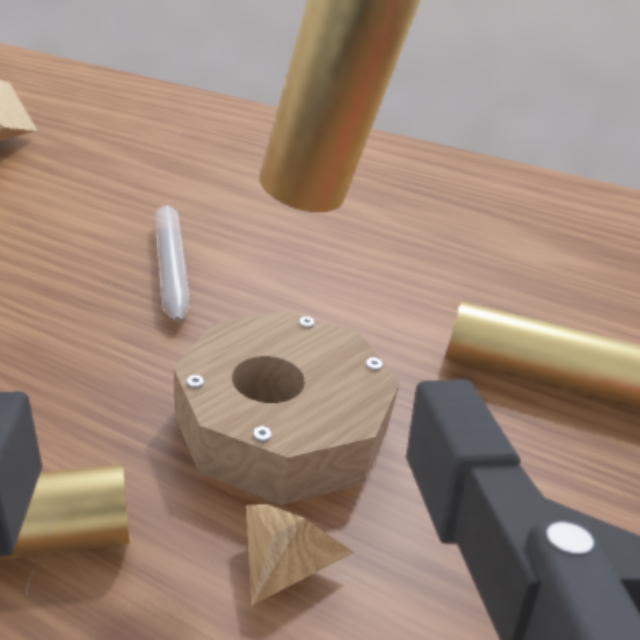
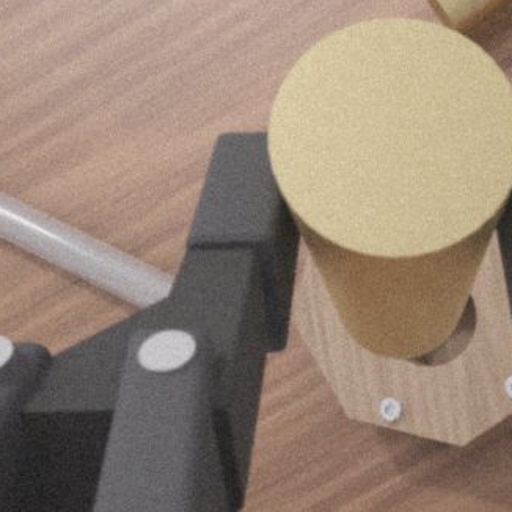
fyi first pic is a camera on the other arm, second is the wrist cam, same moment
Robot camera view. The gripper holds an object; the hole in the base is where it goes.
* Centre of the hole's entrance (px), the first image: [268, 378]
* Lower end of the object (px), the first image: [302, 186]
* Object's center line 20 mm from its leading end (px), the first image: [324, 118]
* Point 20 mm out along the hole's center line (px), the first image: [272, 333]
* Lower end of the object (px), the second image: [399, 293]
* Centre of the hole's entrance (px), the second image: [428, 317]
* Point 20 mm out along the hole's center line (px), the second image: [415, 312]
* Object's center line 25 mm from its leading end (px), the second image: [399, 268]
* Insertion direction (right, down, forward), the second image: [0.19, 0.25, 0.95]
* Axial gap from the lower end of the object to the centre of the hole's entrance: 74.5 mm
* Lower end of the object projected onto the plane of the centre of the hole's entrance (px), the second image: [451, 316]
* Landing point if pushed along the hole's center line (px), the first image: [278, 388]
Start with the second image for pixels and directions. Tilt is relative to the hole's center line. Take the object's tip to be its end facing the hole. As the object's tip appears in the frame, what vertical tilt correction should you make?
Tip tilted up
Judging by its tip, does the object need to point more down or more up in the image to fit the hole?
up
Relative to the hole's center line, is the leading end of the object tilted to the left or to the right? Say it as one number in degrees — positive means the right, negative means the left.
-11
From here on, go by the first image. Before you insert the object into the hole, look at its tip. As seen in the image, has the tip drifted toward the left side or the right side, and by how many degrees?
The left side, 10 degrees
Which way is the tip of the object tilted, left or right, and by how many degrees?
Left, 10 degrees
